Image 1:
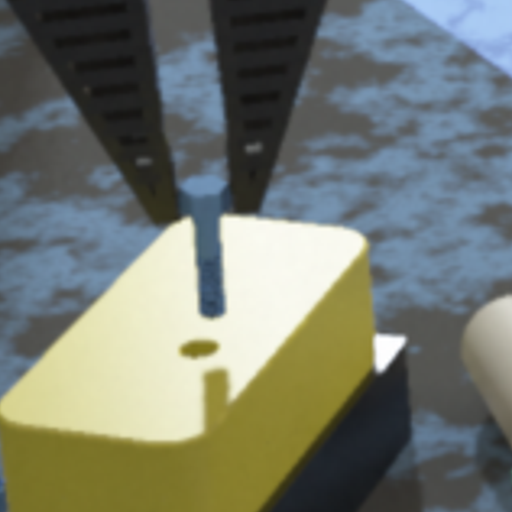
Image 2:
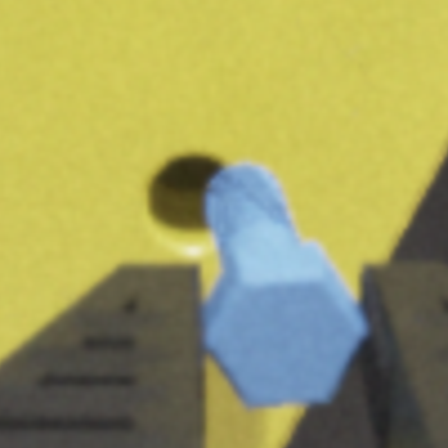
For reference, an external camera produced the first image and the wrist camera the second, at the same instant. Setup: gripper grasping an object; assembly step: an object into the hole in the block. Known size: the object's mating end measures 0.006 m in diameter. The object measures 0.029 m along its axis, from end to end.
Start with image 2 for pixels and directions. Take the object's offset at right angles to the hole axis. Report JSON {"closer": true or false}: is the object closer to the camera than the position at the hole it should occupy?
{"closer": true}

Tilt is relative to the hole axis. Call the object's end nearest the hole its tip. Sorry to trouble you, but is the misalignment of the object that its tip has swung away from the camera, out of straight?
No

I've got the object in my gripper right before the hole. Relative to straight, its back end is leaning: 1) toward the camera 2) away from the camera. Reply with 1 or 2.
2

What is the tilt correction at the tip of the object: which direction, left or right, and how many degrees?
Right, 1.6°

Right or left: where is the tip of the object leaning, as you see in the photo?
left
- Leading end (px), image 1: [212, 313]
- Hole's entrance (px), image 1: [198, 348]
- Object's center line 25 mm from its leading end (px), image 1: [205, 202]
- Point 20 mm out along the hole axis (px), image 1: [189, 259]
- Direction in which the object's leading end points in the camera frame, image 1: [0.02, 0.92, 0.40]
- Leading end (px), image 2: [243, 199]
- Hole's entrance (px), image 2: [194, 202]
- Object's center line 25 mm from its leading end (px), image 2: [280, 320]
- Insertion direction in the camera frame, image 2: [-0.02, -0.27, 0.96]
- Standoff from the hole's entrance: 6.4 mm
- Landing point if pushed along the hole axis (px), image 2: [238, 176]
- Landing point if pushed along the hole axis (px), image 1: [216, 341]

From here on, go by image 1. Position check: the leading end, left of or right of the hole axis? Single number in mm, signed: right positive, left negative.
3.5

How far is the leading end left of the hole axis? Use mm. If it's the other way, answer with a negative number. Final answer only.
-3.5
